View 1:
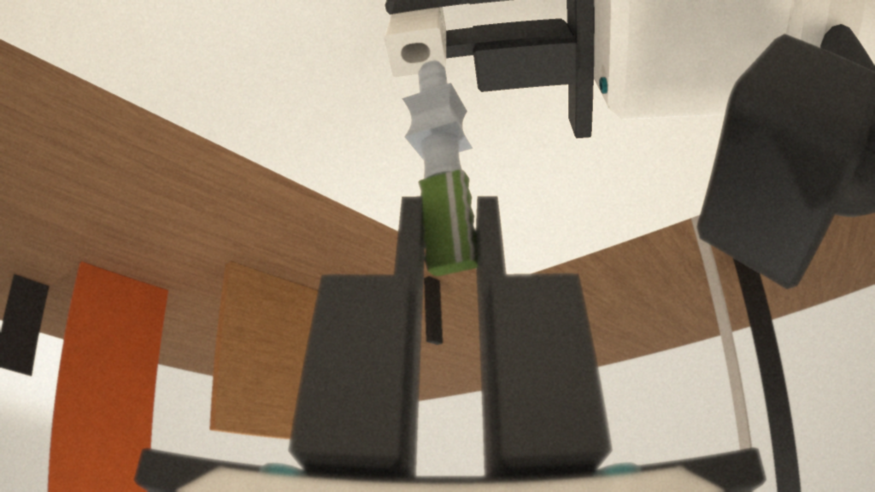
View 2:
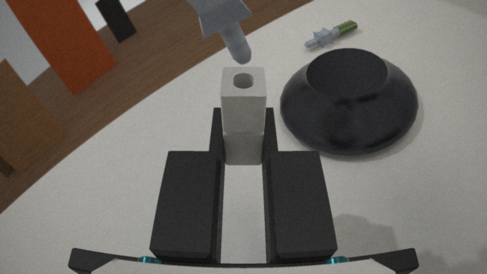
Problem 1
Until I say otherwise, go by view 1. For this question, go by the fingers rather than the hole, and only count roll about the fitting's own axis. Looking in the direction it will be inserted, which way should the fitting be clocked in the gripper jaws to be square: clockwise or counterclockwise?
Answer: Clockwise

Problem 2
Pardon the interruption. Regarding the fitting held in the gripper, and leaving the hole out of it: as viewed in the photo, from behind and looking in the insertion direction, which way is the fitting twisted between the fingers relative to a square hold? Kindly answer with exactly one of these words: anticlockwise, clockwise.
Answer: anticlockwise

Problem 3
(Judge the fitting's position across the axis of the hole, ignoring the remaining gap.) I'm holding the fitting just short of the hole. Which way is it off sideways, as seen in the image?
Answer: Right.

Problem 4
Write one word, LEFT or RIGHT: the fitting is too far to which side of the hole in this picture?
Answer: RIGHT

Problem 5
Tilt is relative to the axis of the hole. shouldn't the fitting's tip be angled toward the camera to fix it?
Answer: no

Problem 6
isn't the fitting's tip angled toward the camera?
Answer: yes

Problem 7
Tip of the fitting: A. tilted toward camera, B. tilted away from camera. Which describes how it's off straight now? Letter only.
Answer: A

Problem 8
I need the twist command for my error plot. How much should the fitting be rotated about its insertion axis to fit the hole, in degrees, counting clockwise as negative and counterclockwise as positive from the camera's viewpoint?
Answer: -13°

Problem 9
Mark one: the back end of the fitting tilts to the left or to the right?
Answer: right

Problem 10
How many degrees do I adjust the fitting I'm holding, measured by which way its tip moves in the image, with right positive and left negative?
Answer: 8°

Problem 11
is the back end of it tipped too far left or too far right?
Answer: right

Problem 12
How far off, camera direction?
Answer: 1 mm too close to the camera.

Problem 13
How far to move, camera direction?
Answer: 1 mm away from the camera.
